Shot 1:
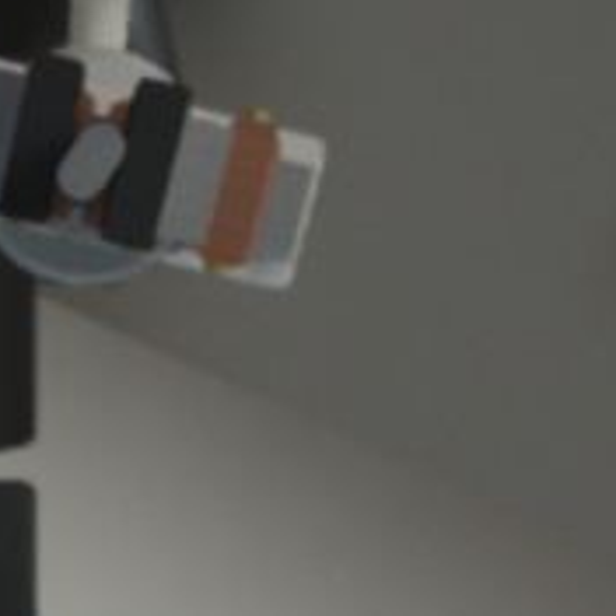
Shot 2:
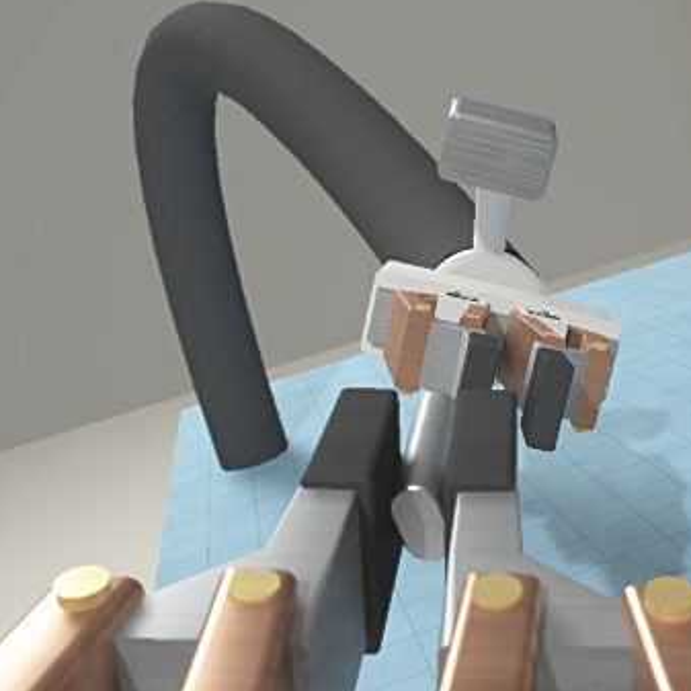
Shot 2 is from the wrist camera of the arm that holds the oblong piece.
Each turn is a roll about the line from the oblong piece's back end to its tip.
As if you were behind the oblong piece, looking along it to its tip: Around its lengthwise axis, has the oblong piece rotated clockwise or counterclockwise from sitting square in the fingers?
counterclockwise
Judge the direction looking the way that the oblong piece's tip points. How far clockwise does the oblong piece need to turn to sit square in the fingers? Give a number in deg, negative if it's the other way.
20
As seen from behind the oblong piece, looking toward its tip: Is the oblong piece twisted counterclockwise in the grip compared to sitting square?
yes
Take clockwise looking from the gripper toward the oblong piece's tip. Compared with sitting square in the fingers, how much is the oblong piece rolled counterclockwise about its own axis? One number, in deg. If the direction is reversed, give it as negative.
20
